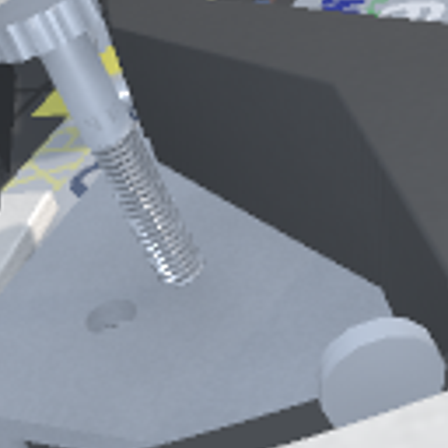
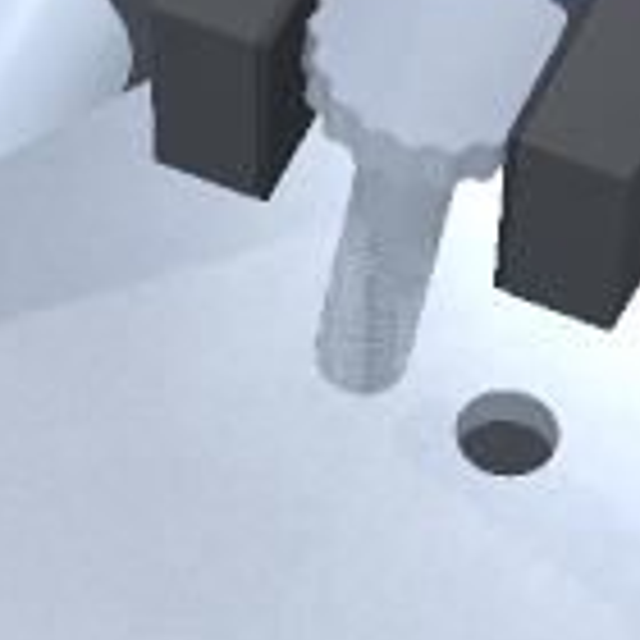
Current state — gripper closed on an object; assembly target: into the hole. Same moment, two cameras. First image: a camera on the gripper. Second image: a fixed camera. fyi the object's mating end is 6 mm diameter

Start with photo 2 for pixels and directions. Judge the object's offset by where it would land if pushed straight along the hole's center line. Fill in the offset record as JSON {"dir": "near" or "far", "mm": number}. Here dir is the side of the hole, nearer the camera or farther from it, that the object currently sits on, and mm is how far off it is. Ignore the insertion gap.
{"dir": "far", "mm": 3.1}

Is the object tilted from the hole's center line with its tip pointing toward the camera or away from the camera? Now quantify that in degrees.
away, 7 degrees

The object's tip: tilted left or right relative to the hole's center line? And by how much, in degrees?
left, 6 degrees

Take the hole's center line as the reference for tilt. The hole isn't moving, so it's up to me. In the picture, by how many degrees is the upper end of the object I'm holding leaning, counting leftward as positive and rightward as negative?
-6°
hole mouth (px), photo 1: (111, 316)
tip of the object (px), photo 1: (182, 272)
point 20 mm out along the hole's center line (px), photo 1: (56, 180)
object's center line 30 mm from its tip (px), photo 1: (70, 57)
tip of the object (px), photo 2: (360, 355)
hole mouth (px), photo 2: (507, 432)
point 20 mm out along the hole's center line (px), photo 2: (525, 243)
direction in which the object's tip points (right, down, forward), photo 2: [-0.05, 0.45, 0.89]
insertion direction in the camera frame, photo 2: [0.03, 0.56, 0.83]
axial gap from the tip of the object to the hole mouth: 2.9 mm
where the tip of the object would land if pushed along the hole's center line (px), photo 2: (359, 381)
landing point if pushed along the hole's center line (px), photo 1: (189, 291)

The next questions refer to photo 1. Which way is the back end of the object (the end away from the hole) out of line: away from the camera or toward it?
Away from the camera

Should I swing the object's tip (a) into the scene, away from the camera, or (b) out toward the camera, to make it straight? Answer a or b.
a
